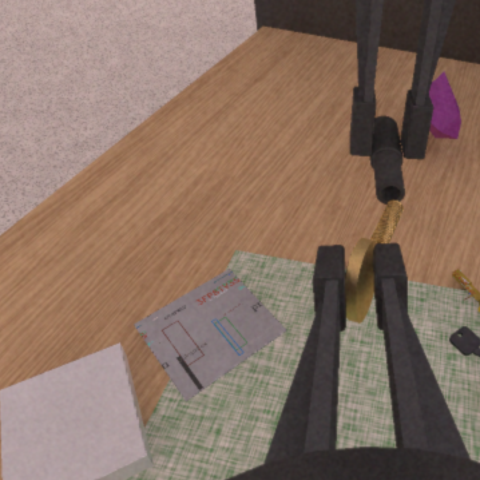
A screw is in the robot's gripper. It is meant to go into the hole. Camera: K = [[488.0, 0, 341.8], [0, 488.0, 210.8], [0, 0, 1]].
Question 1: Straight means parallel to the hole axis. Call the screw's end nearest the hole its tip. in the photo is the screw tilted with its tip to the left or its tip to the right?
right

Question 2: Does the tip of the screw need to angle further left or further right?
Further left

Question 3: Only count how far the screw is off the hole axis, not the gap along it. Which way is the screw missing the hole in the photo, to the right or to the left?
It's missing it to the right.

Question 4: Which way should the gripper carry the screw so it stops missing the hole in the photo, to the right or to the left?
It should carry it to the left.

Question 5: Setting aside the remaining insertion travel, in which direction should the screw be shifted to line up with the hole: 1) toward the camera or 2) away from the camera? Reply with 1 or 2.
1

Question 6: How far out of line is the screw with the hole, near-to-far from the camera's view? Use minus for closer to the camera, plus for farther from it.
+2 mm
